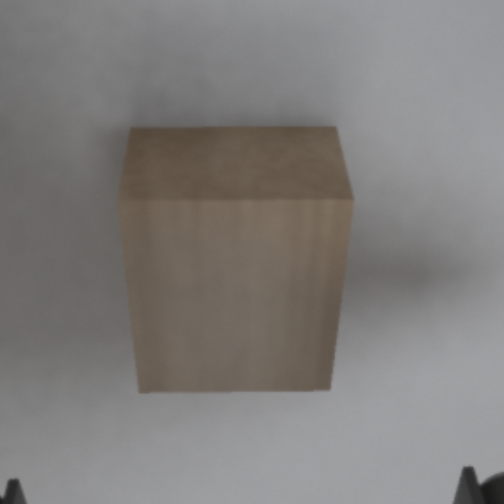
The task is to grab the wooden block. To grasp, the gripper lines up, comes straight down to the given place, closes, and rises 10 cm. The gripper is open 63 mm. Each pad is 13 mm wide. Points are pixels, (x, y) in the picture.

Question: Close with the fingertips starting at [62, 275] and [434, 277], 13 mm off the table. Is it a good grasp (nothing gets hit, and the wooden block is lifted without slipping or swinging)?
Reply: Yes
